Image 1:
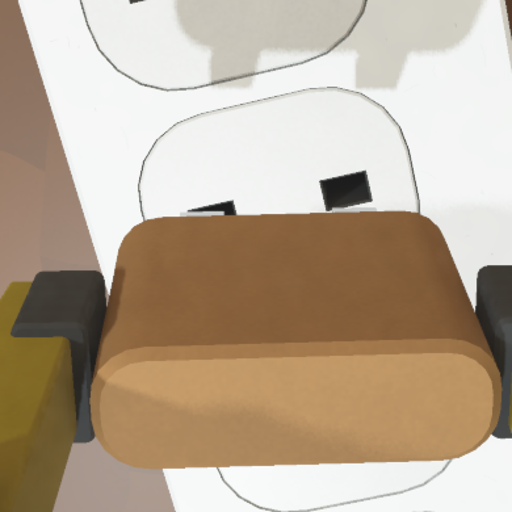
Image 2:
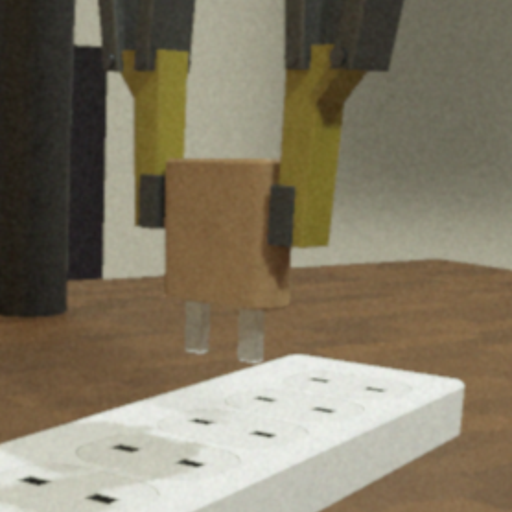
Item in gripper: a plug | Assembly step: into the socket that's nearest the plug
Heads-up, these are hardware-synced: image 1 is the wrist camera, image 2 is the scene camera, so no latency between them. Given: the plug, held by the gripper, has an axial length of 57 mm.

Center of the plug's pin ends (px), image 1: (278,221)
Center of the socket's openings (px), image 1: (279,205)
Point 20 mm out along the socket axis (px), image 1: (279,249)
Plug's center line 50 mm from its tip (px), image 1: (293,378)
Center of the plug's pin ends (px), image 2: (223,355)
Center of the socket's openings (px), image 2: (231,427)
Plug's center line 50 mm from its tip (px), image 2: (227,184)
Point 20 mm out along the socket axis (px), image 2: (235,363)
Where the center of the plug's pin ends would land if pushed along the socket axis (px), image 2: (219,430)
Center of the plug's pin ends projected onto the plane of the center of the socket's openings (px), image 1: (278,172)
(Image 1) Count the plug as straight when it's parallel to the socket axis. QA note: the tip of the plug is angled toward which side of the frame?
Left
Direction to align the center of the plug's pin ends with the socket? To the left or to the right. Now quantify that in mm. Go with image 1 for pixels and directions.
0 mm
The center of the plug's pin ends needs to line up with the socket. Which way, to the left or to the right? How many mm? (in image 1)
0 mm
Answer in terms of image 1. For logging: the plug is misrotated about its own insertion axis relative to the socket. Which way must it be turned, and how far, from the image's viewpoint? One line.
counterclockwise 12 degrees
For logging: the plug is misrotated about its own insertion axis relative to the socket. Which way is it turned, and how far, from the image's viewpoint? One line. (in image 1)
clockwise 12 degrees
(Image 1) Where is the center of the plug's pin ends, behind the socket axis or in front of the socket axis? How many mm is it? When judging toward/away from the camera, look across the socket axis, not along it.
In front, 6 mm
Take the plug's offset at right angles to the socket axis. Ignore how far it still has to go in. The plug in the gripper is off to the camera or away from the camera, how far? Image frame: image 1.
To the camera, 6 mm.
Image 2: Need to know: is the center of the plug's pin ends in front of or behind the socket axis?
In front
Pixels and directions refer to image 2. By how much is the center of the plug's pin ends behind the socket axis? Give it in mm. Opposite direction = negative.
-4
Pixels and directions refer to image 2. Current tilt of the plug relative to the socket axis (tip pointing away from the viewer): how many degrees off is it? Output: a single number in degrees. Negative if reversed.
-2
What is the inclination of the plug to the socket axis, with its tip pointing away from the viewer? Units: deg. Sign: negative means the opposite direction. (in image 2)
-2
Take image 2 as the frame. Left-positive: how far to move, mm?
-4 mm
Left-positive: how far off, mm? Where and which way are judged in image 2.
4 mm
